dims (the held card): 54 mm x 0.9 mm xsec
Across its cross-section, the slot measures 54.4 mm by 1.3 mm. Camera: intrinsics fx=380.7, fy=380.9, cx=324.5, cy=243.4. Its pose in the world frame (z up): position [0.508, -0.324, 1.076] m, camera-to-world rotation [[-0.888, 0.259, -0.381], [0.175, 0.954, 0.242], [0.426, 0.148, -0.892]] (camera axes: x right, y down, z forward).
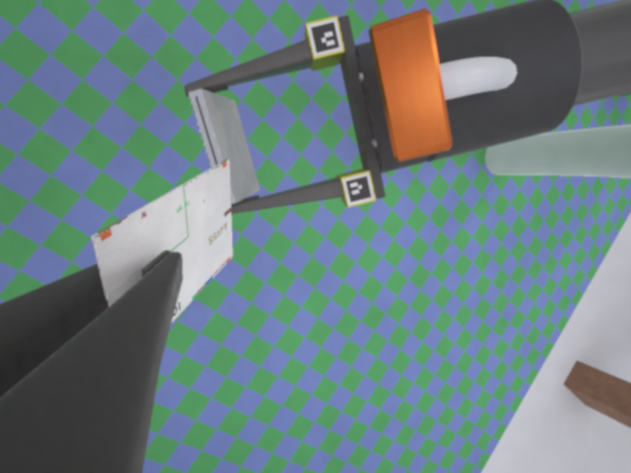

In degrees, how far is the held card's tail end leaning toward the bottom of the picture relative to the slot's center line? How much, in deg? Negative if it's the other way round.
9
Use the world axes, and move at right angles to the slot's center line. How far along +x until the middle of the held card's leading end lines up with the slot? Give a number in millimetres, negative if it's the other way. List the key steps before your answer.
Move toward the bottom of the picture ≈ -32.2 mm, along [-0.08, 1.00, 0.05]
Move to the far side ≈ 3.8 mm, along [0.87, 0.10, -0.49]
x: -32.2 × -0.08 + 3.8 × 0.87 = 5.9 mm
Answer: 5.9
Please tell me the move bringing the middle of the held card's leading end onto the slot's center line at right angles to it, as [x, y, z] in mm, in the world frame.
[6.0, -31.7, -3.4]
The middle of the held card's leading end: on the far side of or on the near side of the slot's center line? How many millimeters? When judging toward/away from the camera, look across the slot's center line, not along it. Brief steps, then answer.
Tip at (230, 210), slot at (212, 149)
Gap along the axis ≈ 14.4 mm
Pushed straight in, it lands at (238, 206)
Its miss has a component of 6.9 px to the near side
Scale that way ≈ 1.79 px/mm
Offset = 6.9 / 1.79 = 3.9 mm
Answer: near side, 3.9 mm
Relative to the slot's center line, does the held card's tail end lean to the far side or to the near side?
far side
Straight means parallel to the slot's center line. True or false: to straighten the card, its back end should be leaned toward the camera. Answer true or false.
true
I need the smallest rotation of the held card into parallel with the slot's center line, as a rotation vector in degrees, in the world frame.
[9, -12, -5]
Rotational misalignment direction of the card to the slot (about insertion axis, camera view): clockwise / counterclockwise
clockwise
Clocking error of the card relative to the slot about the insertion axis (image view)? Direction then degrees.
CW 21 deg
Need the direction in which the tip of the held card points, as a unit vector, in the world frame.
[-0.65, -0.18, -0.74]
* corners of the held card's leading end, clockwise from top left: (227, 161), (229, 161), (232, 254), (231, 253)
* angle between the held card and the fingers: 18 degrees
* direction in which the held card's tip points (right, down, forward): [0.23, -0.45, 0.86]
